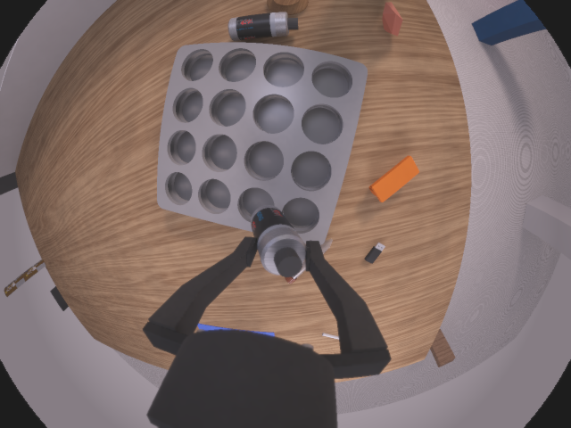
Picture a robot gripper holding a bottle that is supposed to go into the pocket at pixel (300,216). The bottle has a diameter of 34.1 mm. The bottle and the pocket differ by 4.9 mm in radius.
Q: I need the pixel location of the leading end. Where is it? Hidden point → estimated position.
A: (266, 220)
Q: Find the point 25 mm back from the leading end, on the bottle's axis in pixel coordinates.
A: (272, 230)
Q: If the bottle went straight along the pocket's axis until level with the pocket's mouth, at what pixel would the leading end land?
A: (271, 211)
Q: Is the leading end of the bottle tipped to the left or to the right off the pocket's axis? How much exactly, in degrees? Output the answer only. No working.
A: left, 19°
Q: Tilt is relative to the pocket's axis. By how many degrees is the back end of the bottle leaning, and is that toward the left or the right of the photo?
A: 19°, toward the right.
